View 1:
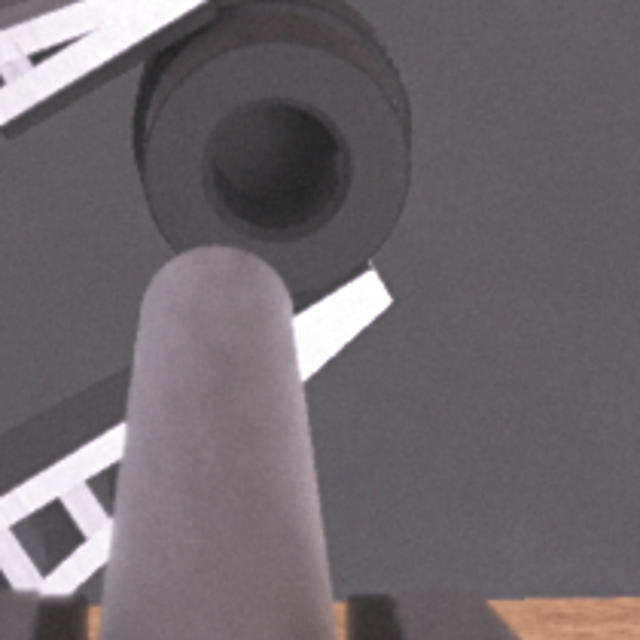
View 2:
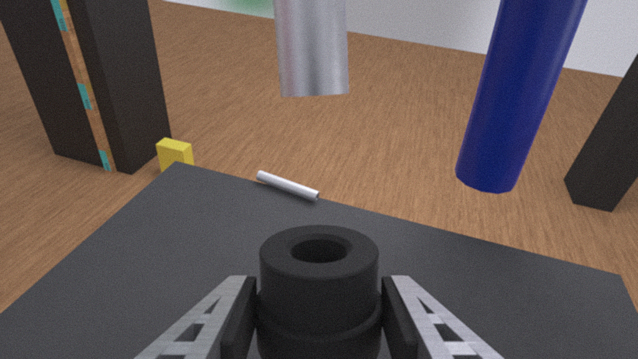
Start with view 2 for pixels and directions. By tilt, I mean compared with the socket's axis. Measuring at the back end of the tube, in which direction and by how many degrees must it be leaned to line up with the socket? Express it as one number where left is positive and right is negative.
-3.2°

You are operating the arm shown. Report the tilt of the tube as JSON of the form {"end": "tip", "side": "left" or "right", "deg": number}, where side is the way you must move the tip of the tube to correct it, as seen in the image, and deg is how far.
{"end": "tip", "side": "left", "deg": 3.2}

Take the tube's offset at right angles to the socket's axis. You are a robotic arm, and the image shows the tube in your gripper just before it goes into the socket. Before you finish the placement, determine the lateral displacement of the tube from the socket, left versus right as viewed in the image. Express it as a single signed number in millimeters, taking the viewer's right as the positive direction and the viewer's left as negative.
-0.8 mm

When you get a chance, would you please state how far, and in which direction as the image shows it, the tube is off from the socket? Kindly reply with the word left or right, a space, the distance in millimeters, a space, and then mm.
left 0.8 mm

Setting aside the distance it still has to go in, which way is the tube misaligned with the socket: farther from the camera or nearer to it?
Nearer

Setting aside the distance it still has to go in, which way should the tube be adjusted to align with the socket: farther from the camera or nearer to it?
Farther

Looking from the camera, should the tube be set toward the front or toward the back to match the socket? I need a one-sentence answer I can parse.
It should be set toward the back.
